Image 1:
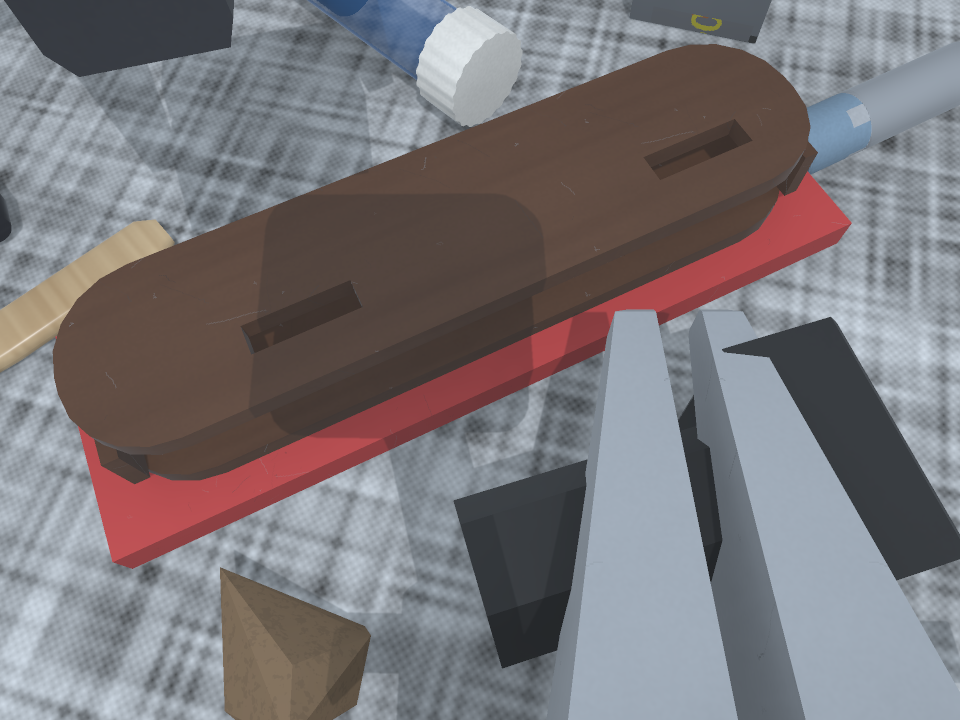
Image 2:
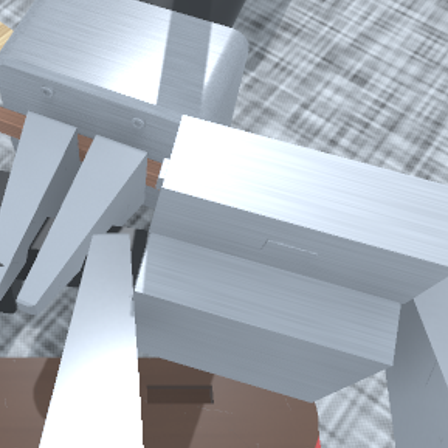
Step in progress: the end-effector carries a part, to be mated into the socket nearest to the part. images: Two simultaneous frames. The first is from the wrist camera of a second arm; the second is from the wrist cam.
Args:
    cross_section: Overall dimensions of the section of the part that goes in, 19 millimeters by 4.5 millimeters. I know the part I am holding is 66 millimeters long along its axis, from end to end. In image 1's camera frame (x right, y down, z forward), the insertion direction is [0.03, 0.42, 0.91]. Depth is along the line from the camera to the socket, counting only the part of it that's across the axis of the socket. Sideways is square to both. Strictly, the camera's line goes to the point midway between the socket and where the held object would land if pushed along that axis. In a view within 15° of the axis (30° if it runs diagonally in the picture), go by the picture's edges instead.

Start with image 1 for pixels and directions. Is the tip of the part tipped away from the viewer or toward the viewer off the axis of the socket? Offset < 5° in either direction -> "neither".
Toward
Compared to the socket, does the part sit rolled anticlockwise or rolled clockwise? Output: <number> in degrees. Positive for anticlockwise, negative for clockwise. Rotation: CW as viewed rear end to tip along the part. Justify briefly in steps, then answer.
Across its tip, its midline runs from [81, 65] to [231, 36]
Matched to the socket, that would run from [81, 79] to [228, 23]
So it's rolled about 17° clockwise
Answer: -17
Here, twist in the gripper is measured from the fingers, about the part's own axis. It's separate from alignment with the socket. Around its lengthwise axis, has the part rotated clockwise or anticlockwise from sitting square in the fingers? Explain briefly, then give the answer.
Across its tip, its midline runs from [81, 65] to [231, 36]
Square in the fingers, that would run from [81, 79] to [228, 23]
So it's rolled about 17° clockwise
Answer: Clockwise
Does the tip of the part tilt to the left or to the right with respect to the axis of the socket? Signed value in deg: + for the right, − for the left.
1
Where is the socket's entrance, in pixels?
[301, 316]
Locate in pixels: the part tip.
[156, 51]
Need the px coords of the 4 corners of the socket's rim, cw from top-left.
[240, 326], [350, 280], [362, 306], [251, 354]
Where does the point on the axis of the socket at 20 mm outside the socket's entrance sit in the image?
[267, 253]
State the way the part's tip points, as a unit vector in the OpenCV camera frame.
[0.11, 0.51, 0.85]
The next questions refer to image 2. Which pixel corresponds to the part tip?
[213, 321]
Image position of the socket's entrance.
[180, 394]
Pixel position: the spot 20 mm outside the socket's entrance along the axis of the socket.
[189, 373]
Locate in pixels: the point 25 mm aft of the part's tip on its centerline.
[240, 285]
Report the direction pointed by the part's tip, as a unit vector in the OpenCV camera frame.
[-0.02, 0.34, 0.94]
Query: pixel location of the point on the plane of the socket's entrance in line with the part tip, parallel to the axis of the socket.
[180, 395]
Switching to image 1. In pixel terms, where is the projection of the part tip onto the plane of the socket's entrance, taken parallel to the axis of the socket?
[301, 315]
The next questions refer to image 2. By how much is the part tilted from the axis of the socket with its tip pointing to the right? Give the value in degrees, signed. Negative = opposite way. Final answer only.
-5
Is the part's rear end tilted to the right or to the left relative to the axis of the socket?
Right
